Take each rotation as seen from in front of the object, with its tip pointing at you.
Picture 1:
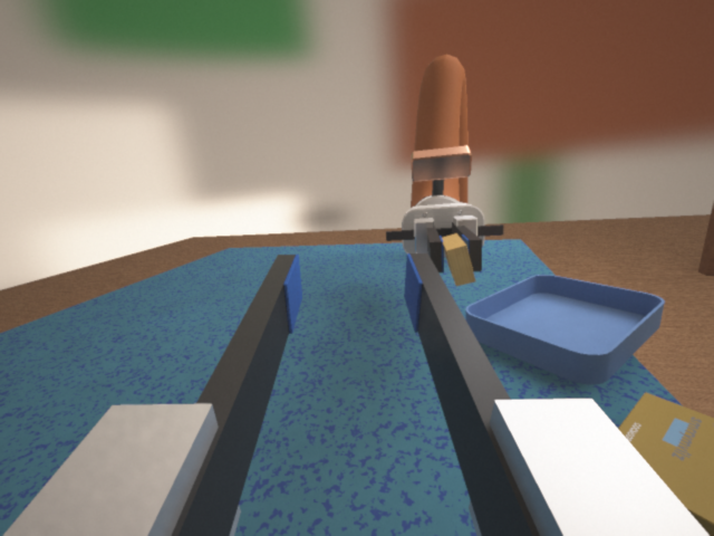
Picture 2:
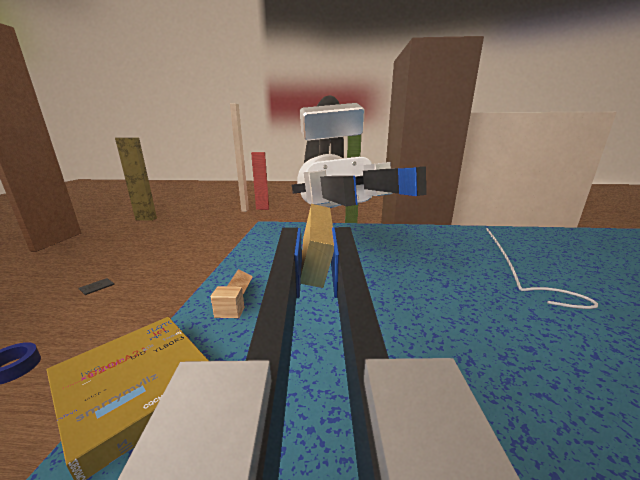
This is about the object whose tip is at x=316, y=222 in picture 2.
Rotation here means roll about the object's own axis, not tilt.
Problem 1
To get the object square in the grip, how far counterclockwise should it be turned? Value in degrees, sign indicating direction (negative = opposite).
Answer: -13.4
